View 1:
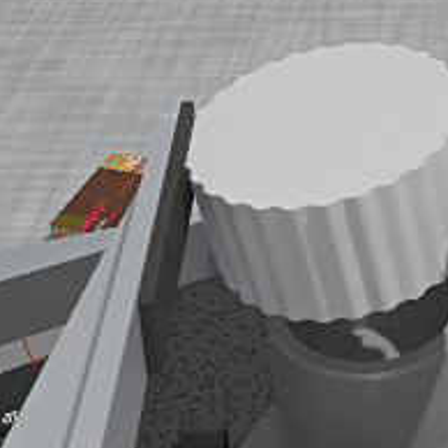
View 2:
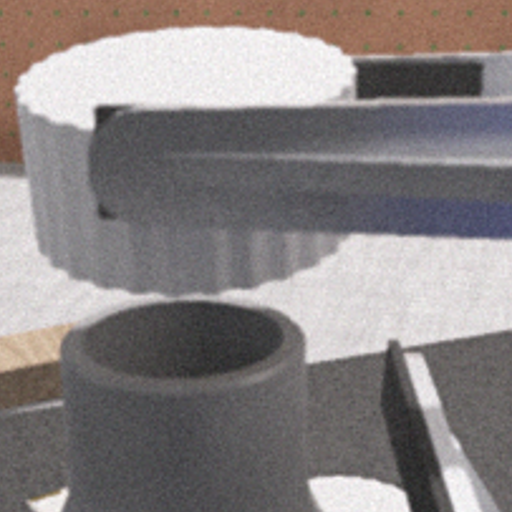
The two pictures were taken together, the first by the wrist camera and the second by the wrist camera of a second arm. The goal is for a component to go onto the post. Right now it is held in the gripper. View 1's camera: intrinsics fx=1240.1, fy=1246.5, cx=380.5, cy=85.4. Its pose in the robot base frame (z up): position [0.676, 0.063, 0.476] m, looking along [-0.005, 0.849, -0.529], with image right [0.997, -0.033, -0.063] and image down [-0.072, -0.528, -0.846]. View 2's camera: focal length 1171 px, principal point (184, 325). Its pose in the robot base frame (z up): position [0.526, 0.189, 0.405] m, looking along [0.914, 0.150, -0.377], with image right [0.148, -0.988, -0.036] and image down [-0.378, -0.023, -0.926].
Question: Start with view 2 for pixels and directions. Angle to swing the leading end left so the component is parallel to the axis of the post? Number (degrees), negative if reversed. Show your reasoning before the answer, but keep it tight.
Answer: Leading end at (193, 222)
10 mm back along its center line: (189, 149)
If it were straight, that would be at (191, 146)
The difference has a component of 2.0 px left
At about 7.99 px/mm, that's 2.0 / 7.99 = 0.3 mm
Its rear end leans asin(0.3 / 10) = 2° that way, so its leading end points right
Final answer: +2
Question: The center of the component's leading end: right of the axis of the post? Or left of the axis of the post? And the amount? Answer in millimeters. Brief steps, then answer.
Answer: Leading end at (193, 222), post at (182, 336)
Gap along the axis ≈ 16.7 mm
Pushed straight on, it lands at (197, 341)
Its miss has a component of 15.4 px right
Scale that way ≈ 7.41 px/mm
Offset = 15.4 / 7.41 = 2.1 mm
Final answer: Right, 2.1 mm
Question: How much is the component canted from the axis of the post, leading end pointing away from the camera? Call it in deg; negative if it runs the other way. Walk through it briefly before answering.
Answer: If it were straight, the component would be seen about 73° from end-on
It's seen about 66° from end-on
Its rear end leans 73 - 66 = 7° toward the camera, so its leading end points away from the camera
Final answer: +7
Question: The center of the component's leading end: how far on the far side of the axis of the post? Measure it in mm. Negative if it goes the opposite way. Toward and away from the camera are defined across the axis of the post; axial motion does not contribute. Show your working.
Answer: View 2: leading end at (193, 222), post at (182, 336)
View 1: leading end at (350, 226), post at (369, 299)
Let g be the gap along the axis, d the offset away from view 2's camera, and s the offset to the right in view 2
s ≈ 2.1 mm
In view 2 it looks 14.6 mm out along the axis: 0.92 g + 0.39 d = 14.6
In view 1 it looks -1.9 mm across the axis (right is positive): 0.99 d + 0.12 s = -1.9
Solving: g = 16.8 mm, d = -2.2 mm
Final answer: -2.2
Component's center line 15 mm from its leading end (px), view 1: (329, 145)
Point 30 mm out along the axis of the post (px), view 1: (355, 143)
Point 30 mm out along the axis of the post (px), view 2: (173, 117)
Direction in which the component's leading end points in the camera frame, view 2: [0.06, 0.87, 0.49]
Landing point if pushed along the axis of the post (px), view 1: (358, 310)
